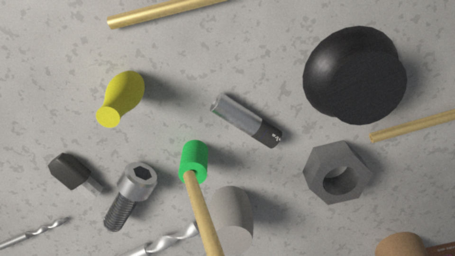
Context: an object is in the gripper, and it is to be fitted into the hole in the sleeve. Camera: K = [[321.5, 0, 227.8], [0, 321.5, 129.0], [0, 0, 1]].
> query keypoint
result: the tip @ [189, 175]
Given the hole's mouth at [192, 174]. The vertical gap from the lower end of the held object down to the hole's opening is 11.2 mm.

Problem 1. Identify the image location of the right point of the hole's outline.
[198, 174]

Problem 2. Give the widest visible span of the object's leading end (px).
12 px

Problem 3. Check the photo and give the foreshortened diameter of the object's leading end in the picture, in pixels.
10 px

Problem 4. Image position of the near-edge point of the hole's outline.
[193, 169]

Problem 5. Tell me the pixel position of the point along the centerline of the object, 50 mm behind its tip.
[208, 234]

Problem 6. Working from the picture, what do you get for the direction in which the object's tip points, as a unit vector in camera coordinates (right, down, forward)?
[-0.29, -0.43, 0.86]

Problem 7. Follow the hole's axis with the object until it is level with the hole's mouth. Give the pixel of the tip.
[190, 164]

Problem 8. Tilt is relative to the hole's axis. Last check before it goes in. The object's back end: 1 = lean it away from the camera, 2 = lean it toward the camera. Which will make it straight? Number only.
1

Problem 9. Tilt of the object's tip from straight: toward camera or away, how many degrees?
Away, 4°

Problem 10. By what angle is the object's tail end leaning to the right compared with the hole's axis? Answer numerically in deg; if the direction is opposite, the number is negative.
15

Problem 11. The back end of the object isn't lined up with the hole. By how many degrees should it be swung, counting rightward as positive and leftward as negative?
-15°

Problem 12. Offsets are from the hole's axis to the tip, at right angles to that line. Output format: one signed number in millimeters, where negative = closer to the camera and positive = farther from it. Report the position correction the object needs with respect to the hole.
7.1

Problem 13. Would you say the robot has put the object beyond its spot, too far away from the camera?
No

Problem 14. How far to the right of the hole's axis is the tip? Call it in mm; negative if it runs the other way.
-2.0
